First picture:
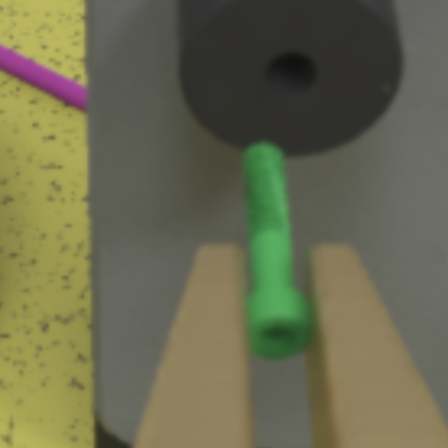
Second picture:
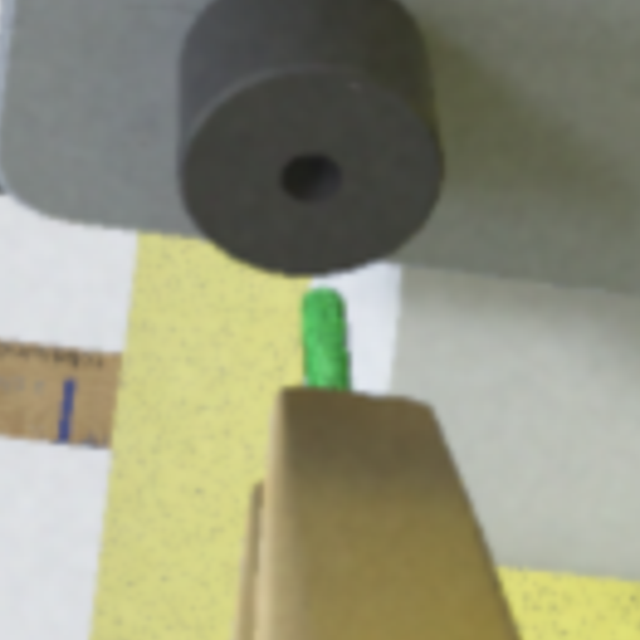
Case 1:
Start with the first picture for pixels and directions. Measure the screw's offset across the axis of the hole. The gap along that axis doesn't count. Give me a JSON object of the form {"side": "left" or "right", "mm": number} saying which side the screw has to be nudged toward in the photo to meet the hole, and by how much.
{"side": "right", "mm": 2.7}

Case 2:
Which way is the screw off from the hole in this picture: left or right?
left

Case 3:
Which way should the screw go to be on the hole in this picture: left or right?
right
